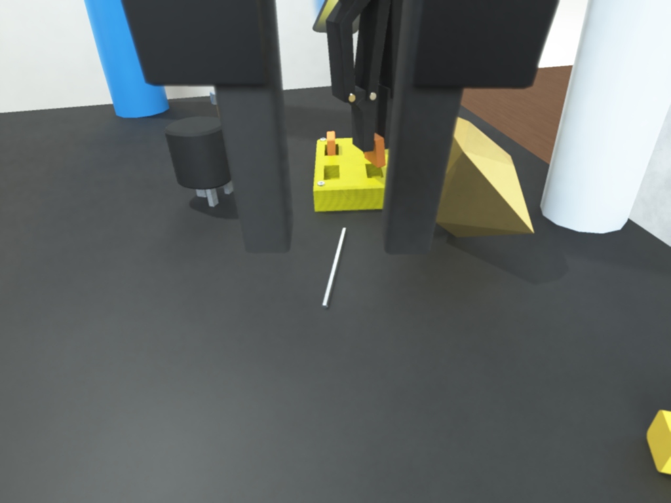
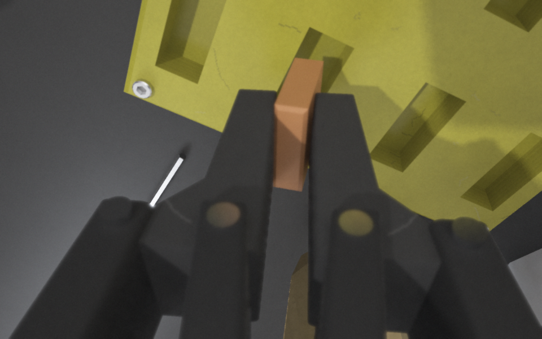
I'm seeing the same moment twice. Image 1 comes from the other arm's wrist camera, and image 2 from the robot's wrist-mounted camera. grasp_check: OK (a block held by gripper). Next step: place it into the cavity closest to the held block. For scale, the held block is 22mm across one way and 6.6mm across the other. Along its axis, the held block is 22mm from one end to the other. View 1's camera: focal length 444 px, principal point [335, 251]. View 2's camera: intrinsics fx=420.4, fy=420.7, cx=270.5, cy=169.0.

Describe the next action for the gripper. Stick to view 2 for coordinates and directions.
Swing the block's back end 5.9 degrees to the right, pivoting on its leading end. Twist it 22.3 degrees clockwise, as seen from its back end. Then guide it straight in.
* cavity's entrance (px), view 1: [374, 170]
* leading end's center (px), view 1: [375, 162]
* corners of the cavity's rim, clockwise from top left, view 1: [364, 163], [380, 163], [383, 177], [367, 178]
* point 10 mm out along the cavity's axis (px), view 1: [374, 157]
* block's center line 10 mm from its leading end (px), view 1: [373, 149]
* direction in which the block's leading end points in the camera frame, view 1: [0.14, 0.81, 0.57]
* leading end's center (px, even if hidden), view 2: [306, 99]
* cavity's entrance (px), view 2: [306, 83]
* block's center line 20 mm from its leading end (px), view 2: [290, 147]
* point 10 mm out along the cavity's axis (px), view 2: [303, 104]
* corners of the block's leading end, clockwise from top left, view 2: [298, 59], [320, 62], [313, 134], [294, 131]
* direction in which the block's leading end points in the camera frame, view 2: [0.23, -0.64, 0.74]
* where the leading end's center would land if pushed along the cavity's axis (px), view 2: [308, 85]
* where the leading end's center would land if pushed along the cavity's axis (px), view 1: [374, 170]
